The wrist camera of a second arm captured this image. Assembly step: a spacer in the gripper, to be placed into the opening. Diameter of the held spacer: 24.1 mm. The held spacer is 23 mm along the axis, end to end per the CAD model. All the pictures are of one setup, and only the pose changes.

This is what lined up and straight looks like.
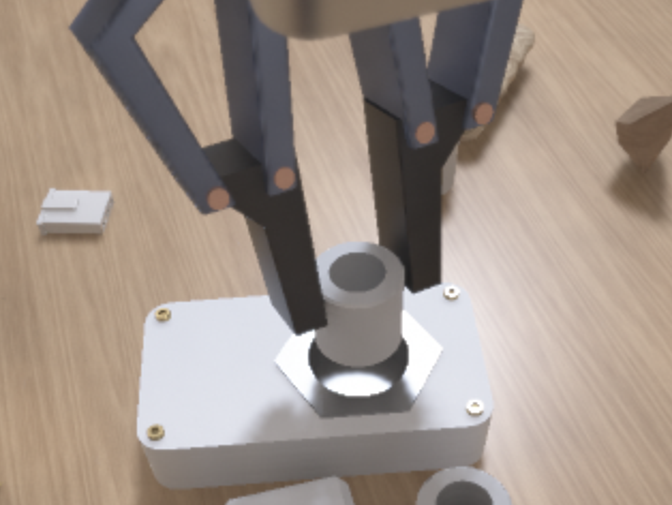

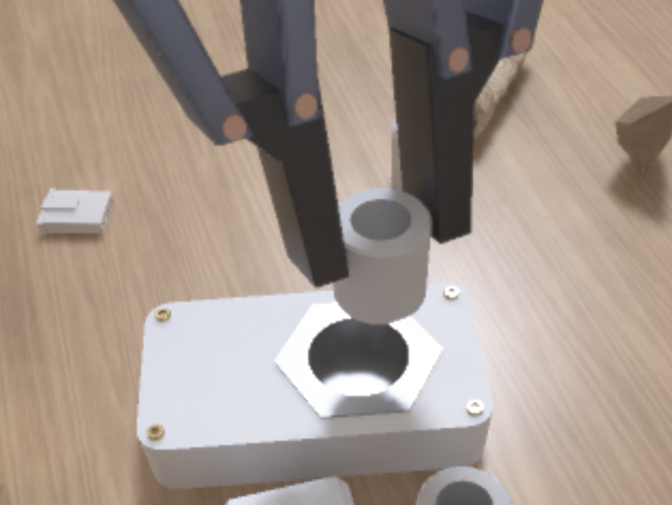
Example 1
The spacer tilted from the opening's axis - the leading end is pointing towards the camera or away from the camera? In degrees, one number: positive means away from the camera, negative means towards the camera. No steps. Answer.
0
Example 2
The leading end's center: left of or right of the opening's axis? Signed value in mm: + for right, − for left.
6
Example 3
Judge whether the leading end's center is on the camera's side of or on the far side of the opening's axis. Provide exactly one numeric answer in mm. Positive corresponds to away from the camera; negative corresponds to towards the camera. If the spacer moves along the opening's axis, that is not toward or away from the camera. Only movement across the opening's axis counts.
0

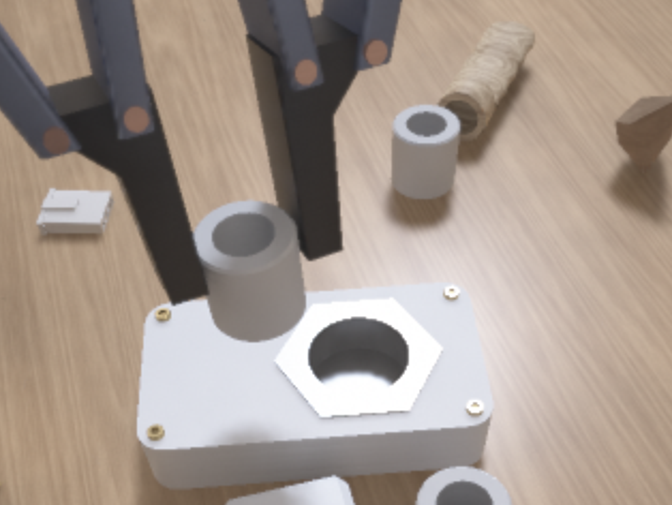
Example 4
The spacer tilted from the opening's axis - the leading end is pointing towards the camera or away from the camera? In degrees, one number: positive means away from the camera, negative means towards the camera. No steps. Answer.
1
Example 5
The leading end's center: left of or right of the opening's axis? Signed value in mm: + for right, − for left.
-26
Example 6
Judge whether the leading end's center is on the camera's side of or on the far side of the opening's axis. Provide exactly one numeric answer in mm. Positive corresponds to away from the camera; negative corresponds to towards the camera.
-7

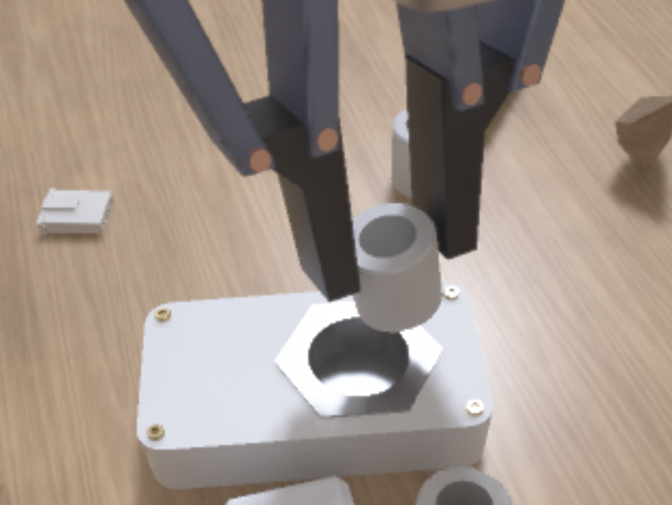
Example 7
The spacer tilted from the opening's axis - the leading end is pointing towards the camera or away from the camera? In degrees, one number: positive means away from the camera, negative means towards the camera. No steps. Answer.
4
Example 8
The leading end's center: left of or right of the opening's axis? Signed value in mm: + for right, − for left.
11
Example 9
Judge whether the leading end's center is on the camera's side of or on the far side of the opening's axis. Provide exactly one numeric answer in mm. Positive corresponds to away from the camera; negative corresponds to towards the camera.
6

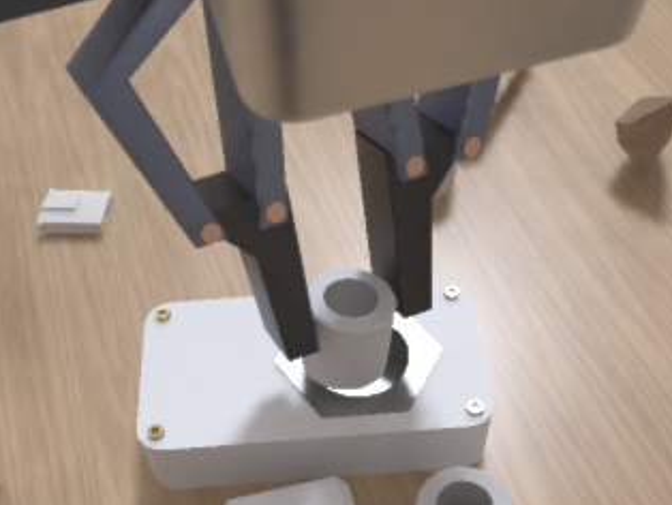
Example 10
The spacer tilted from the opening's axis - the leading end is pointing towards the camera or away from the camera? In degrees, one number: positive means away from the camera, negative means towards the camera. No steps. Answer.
-3
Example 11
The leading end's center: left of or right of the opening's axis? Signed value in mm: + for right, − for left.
-4
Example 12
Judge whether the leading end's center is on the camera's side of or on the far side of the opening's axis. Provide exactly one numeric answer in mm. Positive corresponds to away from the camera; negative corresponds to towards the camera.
-3

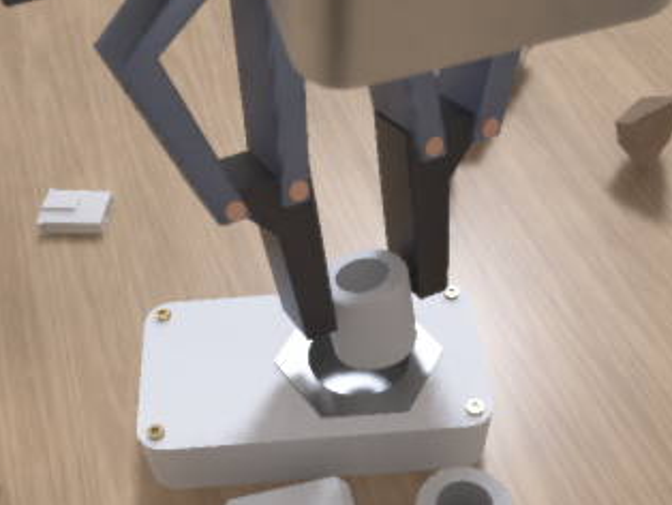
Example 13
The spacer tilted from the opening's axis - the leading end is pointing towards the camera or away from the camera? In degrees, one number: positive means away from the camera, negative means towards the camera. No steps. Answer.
-7
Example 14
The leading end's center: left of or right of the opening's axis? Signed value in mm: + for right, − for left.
5
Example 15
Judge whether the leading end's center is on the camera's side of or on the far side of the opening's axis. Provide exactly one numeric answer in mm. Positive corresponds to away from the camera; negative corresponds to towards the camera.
2

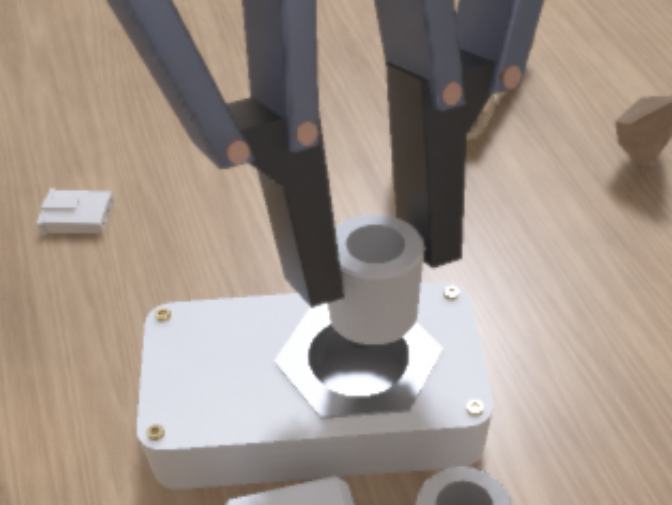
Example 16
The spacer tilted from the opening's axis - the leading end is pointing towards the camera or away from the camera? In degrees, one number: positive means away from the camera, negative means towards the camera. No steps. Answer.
-2
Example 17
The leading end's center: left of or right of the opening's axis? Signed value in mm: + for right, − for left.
4
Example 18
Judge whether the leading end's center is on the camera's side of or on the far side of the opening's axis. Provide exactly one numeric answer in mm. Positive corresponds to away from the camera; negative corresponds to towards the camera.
0

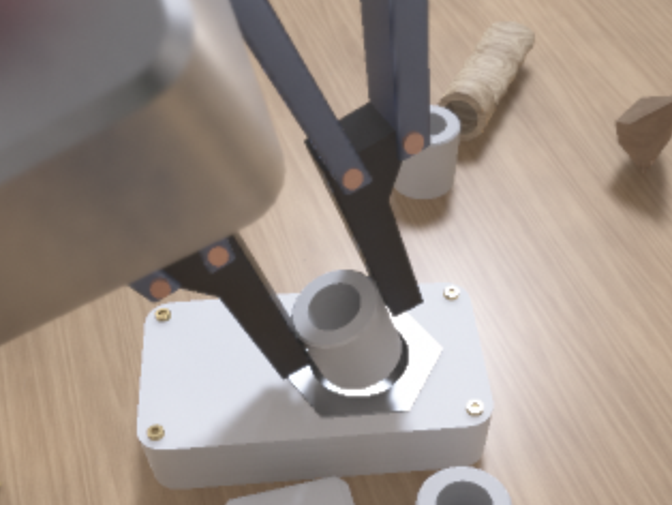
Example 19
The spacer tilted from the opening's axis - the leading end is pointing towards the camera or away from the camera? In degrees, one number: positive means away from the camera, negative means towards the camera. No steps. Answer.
8
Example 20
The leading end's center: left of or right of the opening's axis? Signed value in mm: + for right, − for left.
0
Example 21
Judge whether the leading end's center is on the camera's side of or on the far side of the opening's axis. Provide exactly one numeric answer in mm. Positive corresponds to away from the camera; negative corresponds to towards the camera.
-3
